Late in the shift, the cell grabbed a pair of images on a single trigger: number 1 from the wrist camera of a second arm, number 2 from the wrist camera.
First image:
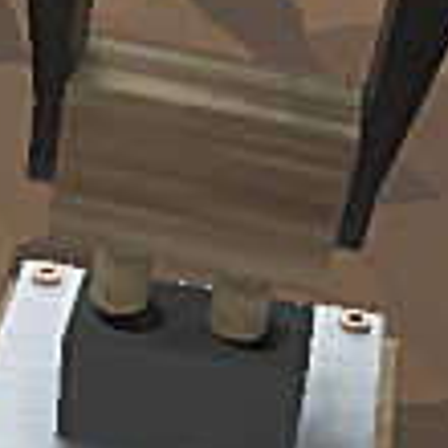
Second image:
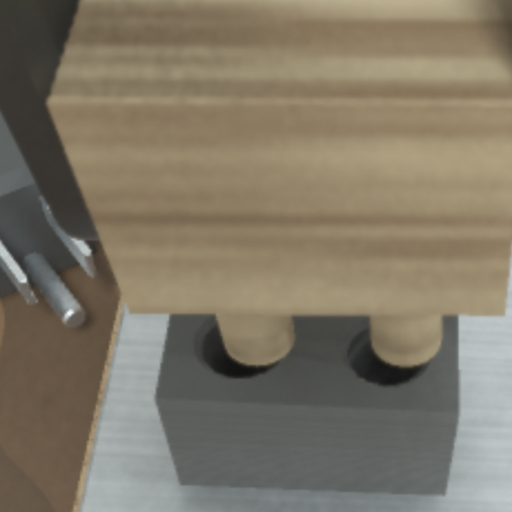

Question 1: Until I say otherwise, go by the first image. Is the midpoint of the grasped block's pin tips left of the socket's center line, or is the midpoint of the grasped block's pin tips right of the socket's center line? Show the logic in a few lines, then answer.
Bottom at (176, 312), socket at (192, 320)
Gap along the axis ≈ 1.0 mm
Pushed straight in, it lands at (176, 317)
Its miss has a component of 16.4 px left
Scale that way ≈ 6.49 px/mm
Offset = 16.4 / 6.49 = 2.5 mm
Answer: Left
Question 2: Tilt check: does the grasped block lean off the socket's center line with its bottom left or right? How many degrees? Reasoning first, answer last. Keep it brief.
Bottom at (176, 312)
30 mm back along its center line: (208, 145)
If it were straight, that would be at (194, 142)
The difference has a component of 14.8 px right
At about 6.96 px/mm, that's 14.8 / 6.96 = 2.1 mm
Its tail end leans asin(2.1 / 30) = 4° that way, so its bottom points left
Answer: 4° left
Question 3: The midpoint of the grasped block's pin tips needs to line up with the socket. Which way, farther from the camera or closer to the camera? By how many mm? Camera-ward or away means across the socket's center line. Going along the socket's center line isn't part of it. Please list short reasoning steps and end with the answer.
The first image: bottom at (176, 312), socket at (192, 320)
The second image: bottom at (333, 341), socket at (313, 346)
Let g be the gap along the axis, d the offset away from the first image's camera, and s the offset to the right in the first image
s ≈ -2.5 mm
In the first image it looks 0.9 mm out along the axis: 0.82 g + 0.57 d = 0.9
In the second image it looks 0.6 mm out along the axis: 0.65 g - 0.76 d + 0.02 s = 0.6
Solving: g = 1.1 mm, d = 0.1 mm
Answer: 0.1 mm closer
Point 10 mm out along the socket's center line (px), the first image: (198, 266)
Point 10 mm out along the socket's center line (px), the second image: (310, 290)
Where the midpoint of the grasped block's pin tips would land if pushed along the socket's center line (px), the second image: (333, 347)
